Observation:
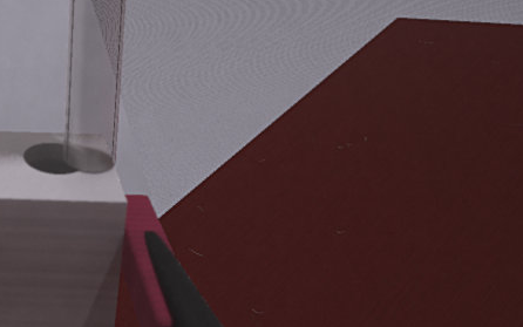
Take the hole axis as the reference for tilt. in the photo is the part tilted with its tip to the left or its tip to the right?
right

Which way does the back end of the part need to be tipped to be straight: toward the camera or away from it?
The back end needs to be tipped toward the camera.

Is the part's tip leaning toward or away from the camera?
It's leaning toward the camera.

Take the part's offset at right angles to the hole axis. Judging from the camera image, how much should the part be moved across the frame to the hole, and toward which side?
7.2 mm toward the left
